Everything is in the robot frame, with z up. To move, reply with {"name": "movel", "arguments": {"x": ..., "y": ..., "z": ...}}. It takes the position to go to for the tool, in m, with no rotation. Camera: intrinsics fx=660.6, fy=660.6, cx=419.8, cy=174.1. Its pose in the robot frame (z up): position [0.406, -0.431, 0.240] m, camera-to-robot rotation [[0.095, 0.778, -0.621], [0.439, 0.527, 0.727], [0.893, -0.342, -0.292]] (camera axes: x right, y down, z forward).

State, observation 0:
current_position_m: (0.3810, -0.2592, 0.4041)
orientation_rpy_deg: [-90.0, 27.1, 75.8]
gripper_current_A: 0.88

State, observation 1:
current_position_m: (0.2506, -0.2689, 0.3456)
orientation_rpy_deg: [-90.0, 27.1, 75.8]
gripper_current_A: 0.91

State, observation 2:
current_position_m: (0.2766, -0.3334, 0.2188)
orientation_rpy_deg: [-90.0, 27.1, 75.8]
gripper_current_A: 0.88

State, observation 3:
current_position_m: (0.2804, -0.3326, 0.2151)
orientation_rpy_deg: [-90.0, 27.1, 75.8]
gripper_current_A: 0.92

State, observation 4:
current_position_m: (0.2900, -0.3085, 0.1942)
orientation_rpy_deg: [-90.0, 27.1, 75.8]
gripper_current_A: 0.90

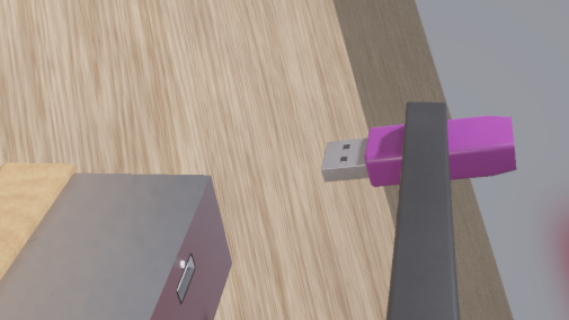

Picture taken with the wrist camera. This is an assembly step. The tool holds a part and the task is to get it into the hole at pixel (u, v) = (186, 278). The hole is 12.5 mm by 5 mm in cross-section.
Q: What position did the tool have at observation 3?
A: (0.2804, -0.3326, 0.2151)
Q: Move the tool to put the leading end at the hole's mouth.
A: {"name": "movel", "arguments": {"x": 0.3086, "y": -0.3065, "z": 0.1490}}
